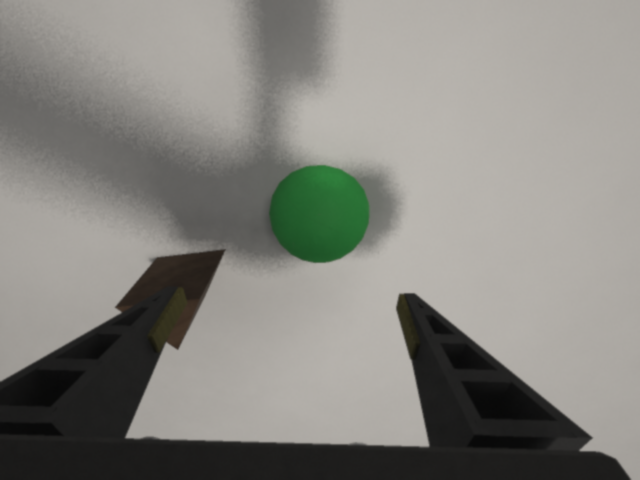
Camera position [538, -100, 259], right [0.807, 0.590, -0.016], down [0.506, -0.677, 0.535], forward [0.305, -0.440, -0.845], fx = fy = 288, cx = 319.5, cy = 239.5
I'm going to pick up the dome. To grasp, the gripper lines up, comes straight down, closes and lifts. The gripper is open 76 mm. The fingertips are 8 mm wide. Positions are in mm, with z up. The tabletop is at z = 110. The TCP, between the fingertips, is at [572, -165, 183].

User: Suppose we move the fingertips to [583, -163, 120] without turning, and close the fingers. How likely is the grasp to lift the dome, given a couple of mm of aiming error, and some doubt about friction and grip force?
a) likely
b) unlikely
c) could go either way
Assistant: c

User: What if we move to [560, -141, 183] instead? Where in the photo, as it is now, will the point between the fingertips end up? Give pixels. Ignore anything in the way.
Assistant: [303, 235]

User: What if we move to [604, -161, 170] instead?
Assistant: [363, 304]
